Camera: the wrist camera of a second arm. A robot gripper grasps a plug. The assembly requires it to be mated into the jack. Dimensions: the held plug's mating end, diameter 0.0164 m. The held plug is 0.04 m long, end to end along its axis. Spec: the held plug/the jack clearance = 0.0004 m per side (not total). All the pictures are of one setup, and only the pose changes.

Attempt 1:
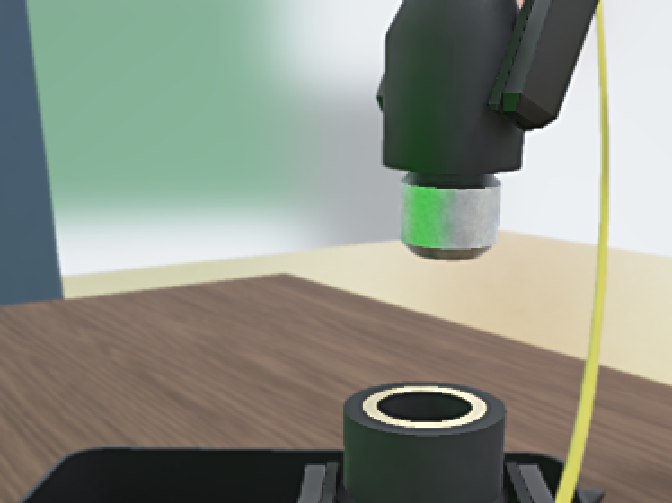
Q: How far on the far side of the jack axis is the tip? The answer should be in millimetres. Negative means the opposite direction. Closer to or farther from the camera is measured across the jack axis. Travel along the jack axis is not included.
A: 0.7
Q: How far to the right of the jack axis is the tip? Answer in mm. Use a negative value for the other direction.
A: 3.3
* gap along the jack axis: 26.8 mm

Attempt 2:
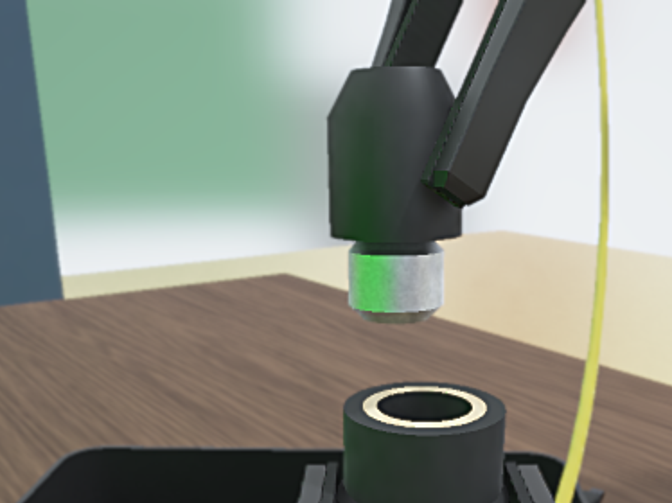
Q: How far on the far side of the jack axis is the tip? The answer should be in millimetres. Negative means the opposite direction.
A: 2.7
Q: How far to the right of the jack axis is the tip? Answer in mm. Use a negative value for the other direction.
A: -5.2
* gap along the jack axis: 15.3 mm

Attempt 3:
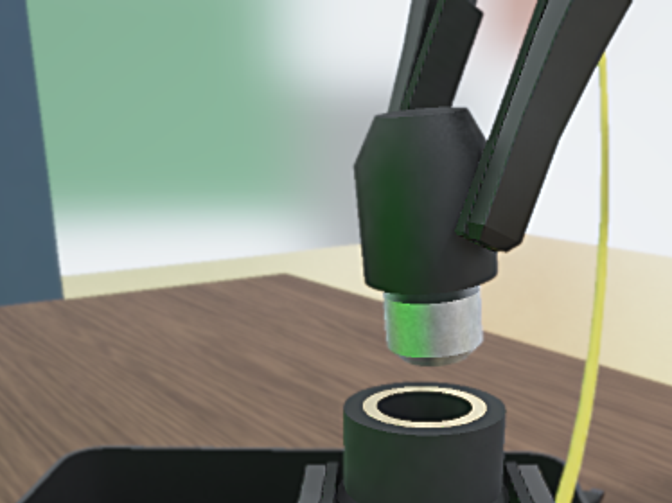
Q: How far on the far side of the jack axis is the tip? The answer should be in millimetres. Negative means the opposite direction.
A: 0.3
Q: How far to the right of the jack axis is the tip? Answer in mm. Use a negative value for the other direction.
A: 1.7
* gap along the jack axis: 9.3 mm

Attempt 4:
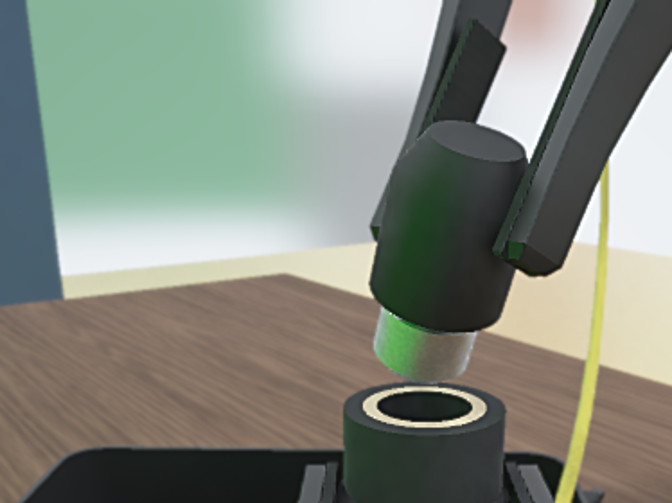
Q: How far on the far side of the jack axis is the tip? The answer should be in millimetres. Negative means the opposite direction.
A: -1.0
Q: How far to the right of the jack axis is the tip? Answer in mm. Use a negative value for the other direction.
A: -1.4
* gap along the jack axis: 8.0 mm
